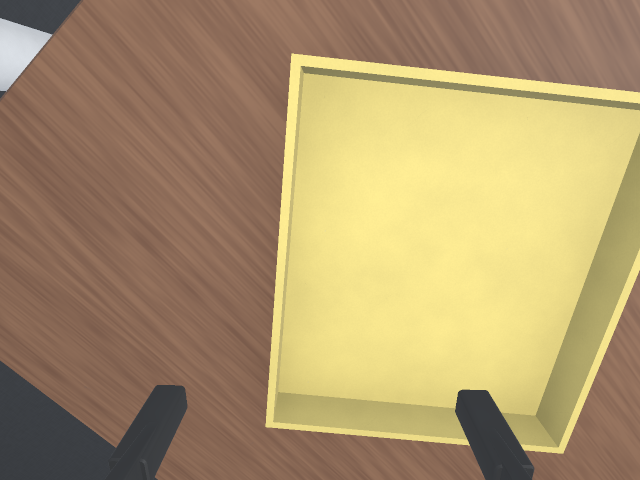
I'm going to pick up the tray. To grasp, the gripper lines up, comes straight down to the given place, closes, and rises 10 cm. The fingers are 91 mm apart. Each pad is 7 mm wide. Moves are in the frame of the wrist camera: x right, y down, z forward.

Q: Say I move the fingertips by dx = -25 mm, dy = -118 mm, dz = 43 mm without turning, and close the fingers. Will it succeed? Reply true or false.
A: true

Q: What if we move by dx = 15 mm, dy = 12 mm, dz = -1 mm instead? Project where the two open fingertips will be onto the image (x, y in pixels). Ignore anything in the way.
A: (229, 434) and (501, 439)

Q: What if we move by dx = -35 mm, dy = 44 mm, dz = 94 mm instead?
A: (187, 401) and (338, 404)

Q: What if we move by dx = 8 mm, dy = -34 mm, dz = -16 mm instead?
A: (195, 304) and (505, 308)

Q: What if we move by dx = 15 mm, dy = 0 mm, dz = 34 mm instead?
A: (249, 363) and (460, 366)

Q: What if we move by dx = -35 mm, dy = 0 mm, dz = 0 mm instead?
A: (82, 397) and (351, 401)

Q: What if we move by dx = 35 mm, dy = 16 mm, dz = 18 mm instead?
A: (293, 417) and (529, 421)

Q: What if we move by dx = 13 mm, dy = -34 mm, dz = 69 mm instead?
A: (260, 275) and (431, 277)
